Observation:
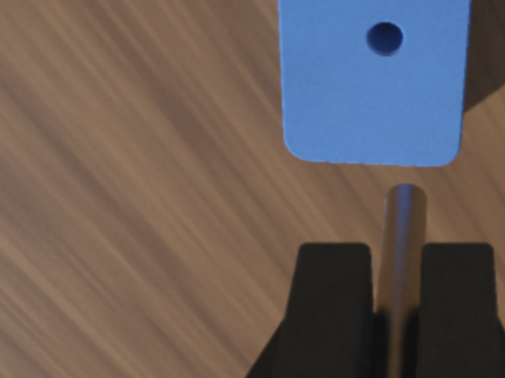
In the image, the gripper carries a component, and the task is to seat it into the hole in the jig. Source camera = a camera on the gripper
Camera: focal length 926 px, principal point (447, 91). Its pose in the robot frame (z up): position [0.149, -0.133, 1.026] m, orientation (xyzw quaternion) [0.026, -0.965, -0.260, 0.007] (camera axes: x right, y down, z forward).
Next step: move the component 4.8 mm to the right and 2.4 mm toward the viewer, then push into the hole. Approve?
Not yet. That move goes the wrong way. Tilt the component's tail end 5° toward the viewer, pivoting on its leading end. Move the component 4.8 mm to the left and 2.4 mm toward the viewer. Then guide it straight in.
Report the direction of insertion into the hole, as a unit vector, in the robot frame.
[0.00, 0.00, -1.00]
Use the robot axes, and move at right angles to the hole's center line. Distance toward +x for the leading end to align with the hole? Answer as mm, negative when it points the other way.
+4.6
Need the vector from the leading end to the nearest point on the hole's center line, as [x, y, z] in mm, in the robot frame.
[4.6, -2.6, 0.0]
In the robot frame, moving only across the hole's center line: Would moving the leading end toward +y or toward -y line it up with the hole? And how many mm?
-y, 2.6 mm
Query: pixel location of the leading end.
(406, 199)
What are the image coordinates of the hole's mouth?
(385, 38)
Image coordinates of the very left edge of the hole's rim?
(368, 36)
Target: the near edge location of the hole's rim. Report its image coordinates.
(387, 22)
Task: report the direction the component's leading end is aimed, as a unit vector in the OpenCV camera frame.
[0.01, -0.58, 0.82]
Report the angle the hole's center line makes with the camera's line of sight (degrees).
27°
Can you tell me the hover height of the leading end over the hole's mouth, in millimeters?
37.0 mm
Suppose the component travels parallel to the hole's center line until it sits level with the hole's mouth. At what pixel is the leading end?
(415, 55)
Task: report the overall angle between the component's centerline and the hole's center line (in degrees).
5°
